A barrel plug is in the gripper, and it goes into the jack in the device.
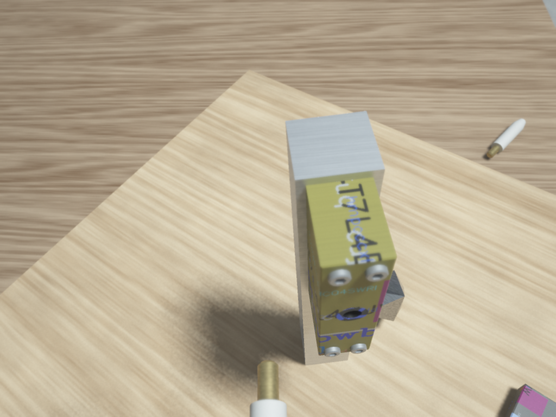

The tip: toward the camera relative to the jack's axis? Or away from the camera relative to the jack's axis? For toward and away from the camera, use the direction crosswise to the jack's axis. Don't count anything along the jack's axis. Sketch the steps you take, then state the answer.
Tip at (268, 363), jack at (352, 314)
Gap along the axis ≈ 15.7 mm
Pushed straight in, it lands at (263, 307)
Its miss has a component of 19.2 px toward the camera
Scale that way ≈ 1.31 px/mm
Offset = 19.2 / 1.31 = 14.7 mm
Final answer: Toward
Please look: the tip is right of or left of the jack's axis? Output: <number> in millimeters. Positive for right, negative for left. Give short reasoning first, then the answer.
Tip at (268, 363), jack at (352, 314)
Gap along the axis ≈ 15.7 mm
Pushed straight in, it lands at (263, 307)
Its miss has a component of 87.1 px left
Scale that way ≈ 3.34 px/mm
Offset = 87.1 / 3.34 = 26.1 mm
Final answer: -26.1
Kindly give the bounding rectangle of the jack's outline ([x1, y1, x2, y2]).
[342, 310, 361, 318]
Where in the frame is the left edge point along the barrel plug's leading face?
(261, 363)
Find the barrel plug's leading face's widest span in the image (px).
14 px
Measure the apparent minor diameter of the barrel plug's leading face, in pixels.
6 px
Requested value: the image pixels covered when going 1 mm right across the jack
3.2
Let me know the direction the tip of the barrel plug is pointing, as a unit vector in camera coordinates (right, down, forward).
[-0.02, -0.75, 0.66]
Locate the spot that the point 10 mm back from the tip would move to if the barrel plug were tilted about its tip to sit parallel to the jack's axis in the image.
(271, 402)
